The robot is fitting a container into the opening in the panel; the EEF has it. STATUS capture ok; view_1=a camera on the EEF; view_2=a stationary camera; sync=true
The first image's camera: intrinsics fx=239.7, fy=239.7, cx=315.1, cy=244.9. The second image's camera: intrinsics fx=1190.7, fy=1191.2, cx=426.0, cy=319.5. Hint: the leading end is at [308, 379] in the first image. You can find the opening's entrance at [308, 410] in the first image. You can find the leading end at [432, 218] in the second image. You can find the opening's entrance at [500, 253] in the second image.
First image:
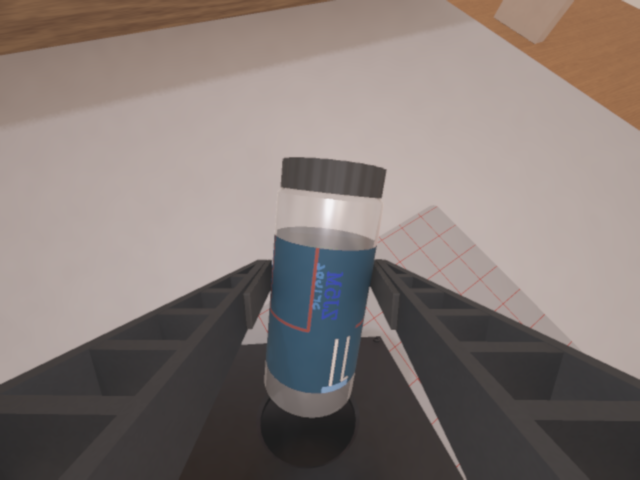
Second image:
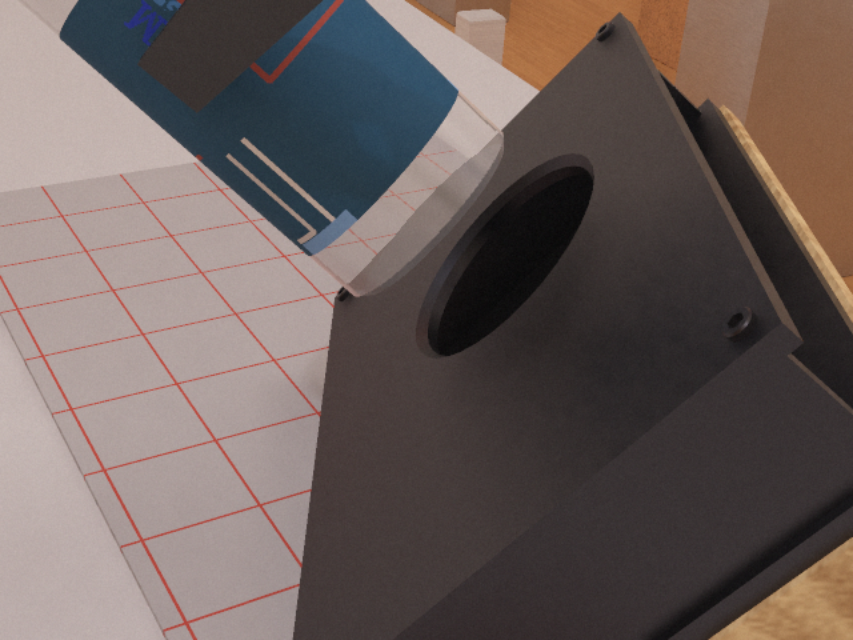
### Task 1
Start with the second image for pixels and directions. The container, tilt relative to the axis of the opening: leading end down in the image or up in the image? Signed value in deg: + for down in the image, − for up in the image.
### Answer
3
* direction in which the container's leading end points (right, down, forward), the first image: [-0.11, 0.97, 0.24]
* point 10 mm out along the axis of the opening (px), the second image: [468, 226]
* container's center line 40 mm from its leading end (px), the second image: [296, 94]
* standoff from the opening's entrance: 17 mm
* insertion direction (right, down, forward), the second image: [0.74, 0.58, 0.34]
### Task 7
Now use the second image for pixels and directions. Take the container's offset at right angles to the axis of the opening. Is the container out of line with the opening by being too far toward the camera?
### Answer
No
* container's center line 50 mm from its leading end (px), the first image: [318, 298]
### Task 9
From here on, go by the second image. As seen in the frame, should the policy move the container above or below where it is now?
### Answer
Above
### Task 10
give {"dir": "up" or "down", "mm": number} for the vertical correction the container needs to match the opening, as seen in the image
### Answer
{"dir": "up", "mm": 4}
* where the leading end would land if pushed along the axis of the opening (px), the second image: [487, 264]
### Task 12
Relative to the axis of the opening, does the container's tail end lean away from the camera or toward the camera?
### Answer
away
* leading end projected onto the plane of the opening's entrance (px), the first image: [308, 404]
